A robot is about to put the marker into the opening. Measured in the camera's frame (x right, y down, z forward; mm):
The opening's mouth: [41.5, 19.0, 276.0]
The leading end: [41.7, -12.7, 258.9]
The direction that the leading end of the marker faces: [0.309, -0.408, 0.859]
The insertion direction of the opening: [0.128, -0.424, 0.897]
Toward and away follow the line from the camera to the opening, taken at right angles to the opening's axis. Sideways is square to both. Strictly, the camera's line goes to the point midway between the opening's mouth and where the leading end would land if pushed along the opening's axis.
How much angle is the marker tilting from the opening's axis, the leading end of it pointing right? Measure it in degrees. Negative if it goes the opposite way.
10.6

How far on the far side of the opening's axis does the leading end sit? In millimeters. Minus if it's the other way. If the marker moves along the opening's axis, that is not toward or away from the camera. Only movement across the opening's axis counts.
-36

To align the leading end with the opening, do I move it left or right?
Left
